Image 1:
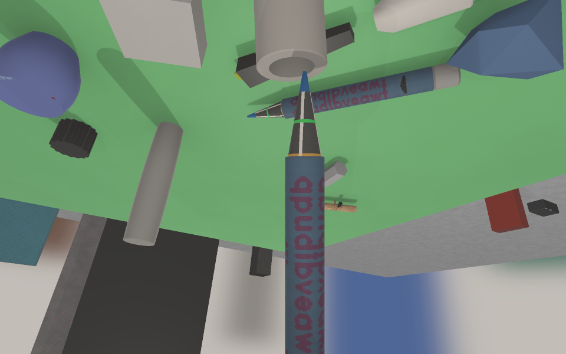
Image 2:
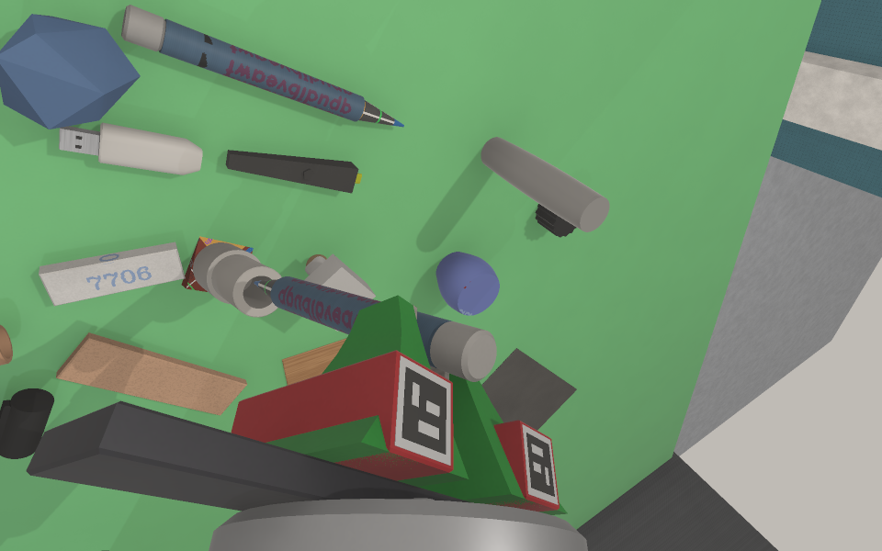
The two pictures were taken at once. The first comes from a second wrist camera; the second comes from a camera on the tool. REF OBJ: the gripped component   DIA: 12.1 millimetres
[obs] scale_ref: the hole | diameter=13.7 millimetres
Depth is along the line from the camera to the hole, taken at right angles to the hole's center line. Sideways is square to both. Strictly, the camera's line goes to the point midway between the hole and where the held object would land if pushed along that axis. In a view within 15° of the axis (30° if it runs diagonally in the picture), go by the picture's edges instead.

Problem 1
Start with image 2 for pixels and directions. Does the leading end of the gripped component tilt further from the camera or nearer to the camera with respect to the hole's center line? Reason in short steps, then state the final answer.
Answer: If it were straight, the gripped component would be seen about 22° from end-on
It's seen about 25° from end-on
Its back end leans 25 - 22 = 3° further from the camera, so its leading end points nearer to the camera
Answer: nearer

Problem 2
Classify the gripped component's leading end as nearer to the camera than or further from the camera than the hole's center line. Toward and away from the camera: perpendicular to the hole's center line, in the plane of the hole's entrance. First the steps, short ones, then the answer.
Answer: Image 2: leading end at x=255, y=282, hole at x=260, y=292
Image 1: leading end at x=304, y=71, hole at x=291, y=67
Let g be the gap along the axis, d the offset away from image 2's camera, and s the offset downward in image 2
s ≈ -2.2 mm
In image 2 it looks -3.7 mm out along the axis: 0.4 g + 0.92 d + 0.01 s = -3.7
In image 1 it looks 1.4 mm out along the axis: 0.91 g - 0.04 d - 0.42 s = 1.4
Solving: g = 0.3 mm, d = -4.1 mm
Answer: nearer

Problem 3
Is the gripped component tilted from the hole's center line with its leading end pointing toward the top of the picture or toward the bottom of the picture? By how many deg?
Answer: down, 6°
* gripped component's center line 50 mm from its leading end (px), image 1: x=304, y=234
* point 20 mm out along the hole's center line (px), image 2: x=279, y=303
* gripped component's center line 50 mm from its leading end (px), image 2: x=320, y=304
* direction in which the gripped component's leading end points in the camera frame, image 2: [-0.70, -0.13, 0.70]
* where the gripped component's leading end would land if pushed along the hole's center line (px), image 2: x=255, y=282
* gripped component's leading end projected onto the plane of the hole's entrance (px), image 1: x=304, y=70
